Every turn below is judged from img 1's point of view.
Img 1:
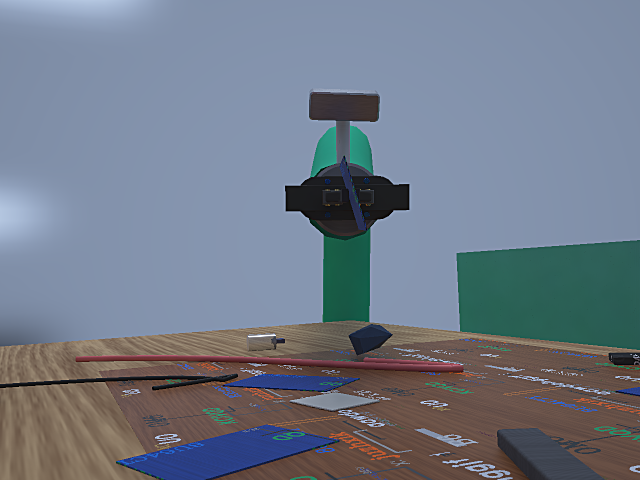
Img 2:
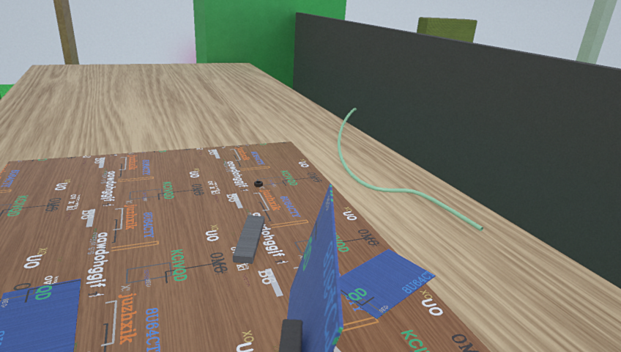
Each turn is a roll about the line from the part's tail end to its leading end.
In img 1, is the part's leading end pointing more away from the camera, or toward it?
toward

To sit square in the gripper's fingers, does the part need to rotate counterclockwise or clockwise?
clockwise

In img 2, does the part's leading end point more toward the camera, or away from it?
away
